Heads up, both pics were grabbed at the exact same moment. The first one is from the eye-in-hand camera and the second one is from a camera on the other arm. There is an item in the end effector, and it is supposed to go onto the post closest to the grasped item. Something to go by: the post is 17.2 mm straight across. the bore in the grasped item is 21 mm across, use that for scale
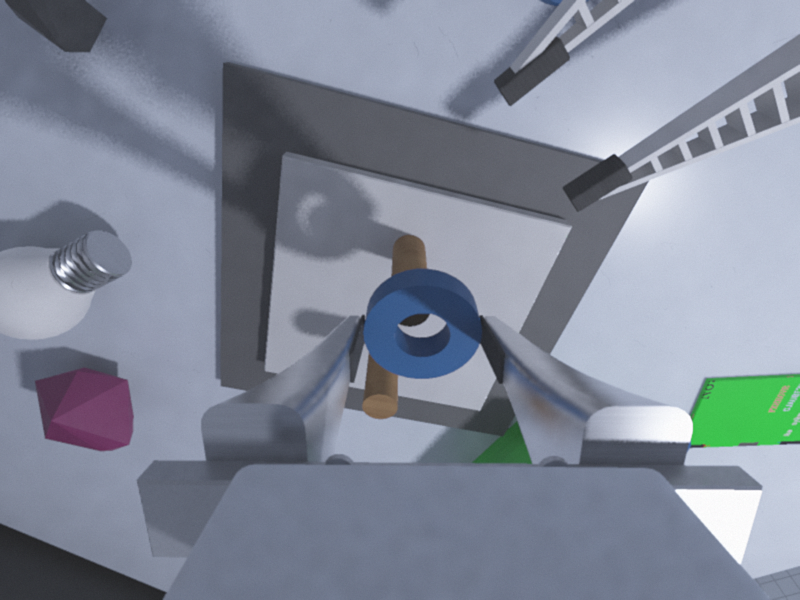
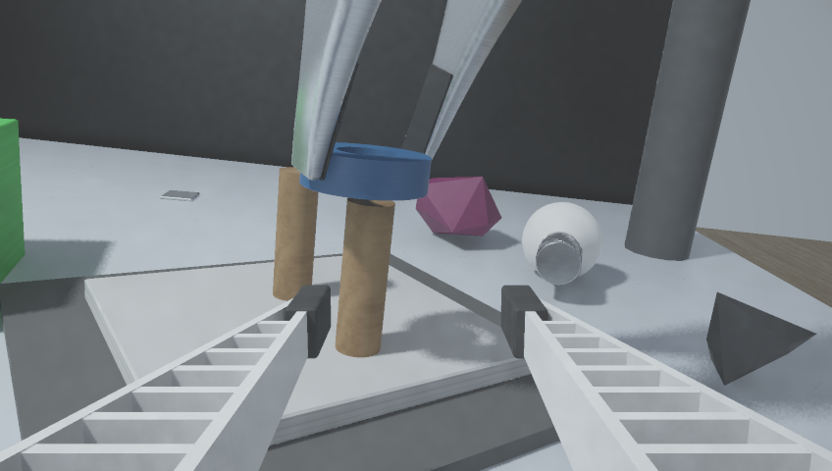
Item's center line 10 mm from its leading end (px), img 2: (366, 158)
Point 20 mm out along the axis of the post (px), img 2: (376, 144)
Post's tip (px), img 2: (371, 201)
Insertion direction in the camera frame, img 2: [-0.11, 0.96, 0.25]
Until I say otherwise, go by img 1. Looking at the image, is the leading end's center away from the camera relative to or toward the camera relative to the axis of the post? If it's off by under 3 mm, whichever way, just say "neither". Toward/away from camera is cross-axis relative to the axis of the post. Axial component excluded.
neither
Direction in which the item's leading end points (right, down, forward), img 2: [-0.10, 0.97, 0.24]
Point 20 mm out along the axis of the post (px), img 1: (410, 339)
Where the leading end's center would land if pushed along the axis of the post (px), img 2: (362, 202)
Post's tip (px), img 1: (410, 309)
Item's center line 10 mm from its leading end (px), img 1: (422, 331)
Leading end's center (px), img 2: (364, 187)
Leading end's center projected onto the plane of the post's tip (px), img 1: (421, 309)
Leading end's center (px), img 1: (421, 316)
